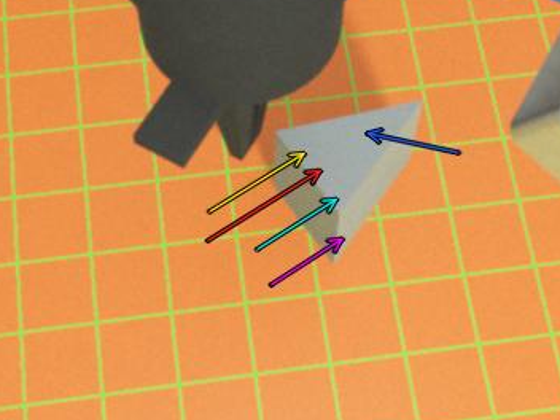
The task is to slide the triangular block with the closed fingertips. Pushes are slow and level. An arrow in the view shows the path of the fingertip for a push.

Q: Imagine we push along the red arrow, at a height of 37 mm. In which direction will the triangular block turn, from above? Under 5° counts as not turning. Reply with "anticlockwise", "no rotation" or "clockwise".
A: no rotation
